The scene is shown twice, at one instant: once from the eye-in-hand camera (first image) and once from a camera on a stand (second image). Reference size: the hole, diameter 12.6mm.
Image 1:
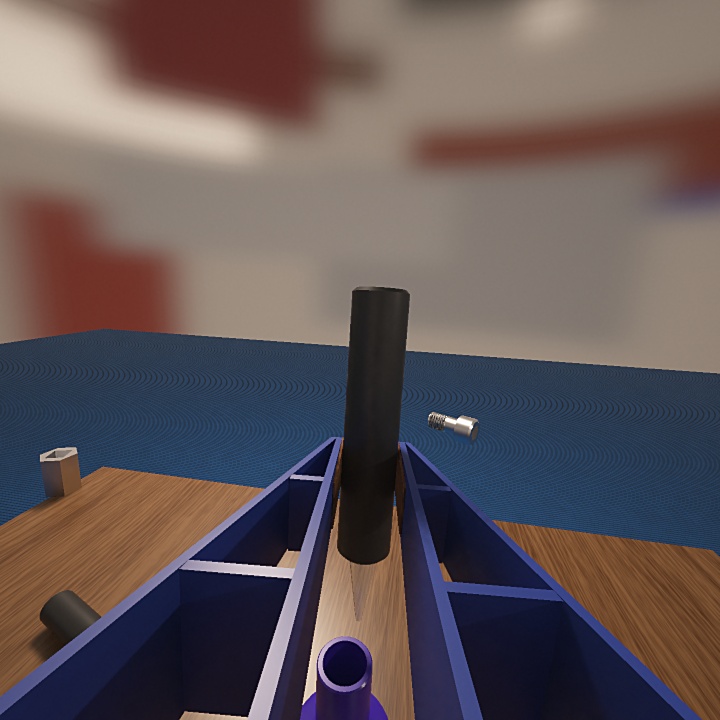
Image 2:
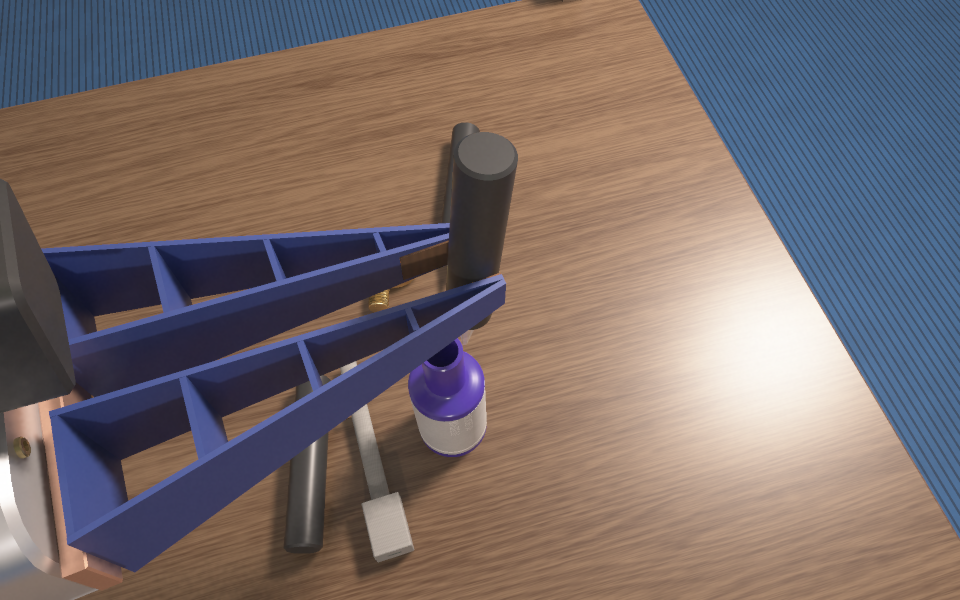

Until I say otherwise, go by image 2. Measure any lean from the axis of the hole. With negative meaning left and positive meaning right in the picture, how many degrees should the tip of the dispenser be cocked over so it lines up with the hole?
6°

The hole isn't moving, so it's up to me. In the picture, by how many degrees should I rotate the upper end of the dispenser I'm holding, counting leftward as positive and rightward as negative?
6°

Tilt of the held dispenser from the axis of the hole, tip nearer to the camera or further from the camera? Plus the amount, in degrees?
0°

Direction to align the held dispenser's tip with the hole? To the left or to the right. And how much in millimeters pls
Left, 8.7 mm

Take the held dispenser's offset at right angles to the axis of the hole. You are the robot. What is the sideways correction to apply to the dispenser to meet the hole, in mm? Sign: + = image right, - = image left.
-8.7 mm
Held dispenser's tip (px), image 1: (358, 618)
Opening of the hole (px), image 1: (344, 662)
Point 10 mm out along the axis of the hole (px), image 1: (346, 633)
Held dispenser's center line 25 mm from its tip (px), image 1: (363, 541)
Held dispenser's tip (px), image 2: (464, 342)
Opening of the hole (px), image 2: (441, 351)
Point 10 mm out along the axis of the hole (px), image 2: (439, 338)
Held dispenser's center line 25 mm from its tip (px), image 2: (468, 306)
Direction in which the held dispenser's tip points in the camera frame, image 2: [-0.07, 0.52, 0.85]
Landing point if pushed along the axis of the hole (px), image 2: (465, 350)
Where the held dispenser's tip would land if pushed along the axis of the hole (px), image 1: (357, 635)

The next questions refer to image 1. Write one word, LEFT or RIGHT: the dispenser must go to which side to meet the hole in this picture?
LEFT
